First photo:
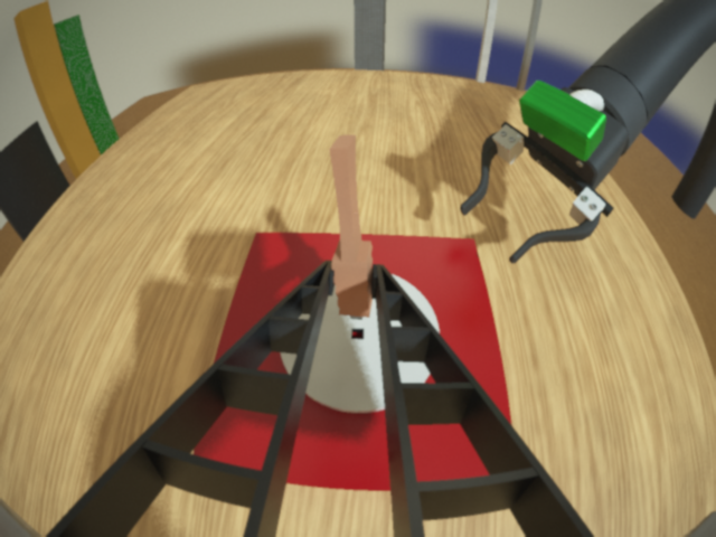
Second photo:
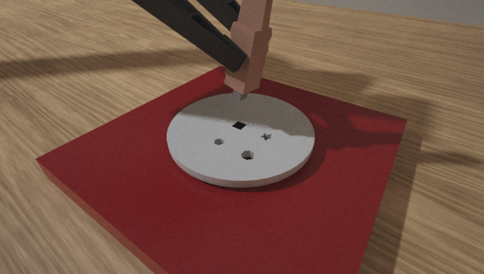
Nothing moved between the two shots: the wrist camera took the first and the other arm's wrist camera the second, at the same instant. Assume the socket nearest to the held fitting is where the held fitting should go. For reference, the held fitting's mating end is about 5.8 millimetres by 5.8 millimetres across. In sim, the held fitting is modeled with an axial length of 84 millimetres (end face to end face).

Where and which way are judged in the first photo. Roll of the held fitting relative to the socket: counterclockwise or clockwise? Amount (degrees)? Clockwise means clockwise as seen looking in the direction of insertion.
Hard to tell from this view: somewhere between 19 deg clockwise and 8 deg counterclockwise. I'd look again from closer, or from another side.

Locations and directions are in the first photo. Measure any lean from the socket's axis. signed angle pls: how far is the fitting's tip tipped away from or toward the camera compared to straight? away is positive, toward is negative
-9°

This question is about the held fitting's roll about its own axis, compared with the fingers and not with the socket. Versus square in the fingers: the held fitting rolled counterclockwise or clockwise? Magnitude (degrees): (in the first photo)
Hard to tell from this view: somewhere between 30 deg clockwise and 2 deg clockwise. A closer look or another angle would help.

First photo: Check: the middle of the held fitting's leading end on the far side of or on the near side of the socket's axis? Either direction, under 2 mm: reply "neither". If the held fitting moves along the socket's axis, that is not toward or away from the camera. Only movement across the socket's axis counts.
neither

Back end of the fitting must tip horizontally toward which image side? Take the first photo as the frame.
Right

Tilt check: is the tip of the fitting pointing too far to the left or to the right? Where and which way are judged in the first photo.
right

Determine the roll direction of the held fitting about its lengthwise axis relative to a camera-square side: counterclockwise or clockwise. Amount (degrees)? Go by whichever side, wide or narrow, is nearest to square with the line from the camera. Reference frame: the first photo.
Unclear from this view: somewhere between 29 deg clockwise and 1 deg clockwise. I'd look again from closer, or from another side.
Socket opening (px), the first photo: [357, 333]
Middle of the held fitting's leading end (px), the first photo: [357, 315]
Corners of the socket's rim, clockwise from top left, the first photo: [352, 328], [364, 328], [363, 339], [351, 339]
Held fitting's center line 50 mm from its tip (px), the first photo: [350, 228]
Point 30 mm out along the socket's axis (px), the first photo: [357, 303]
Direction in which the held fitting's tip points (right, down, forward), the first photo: [0.05, 0.75, 0.66]
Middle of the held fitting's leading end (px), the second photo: [239, 97]
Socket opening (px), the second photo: [239, 125]
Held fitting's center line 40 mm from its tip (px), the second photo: [252, 24]
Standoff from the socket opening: 19.4 mm
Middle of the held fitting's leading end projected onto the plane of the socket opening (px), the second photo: [239, 125]
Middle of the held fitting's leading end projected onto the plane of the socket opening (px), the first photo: [357, 333]
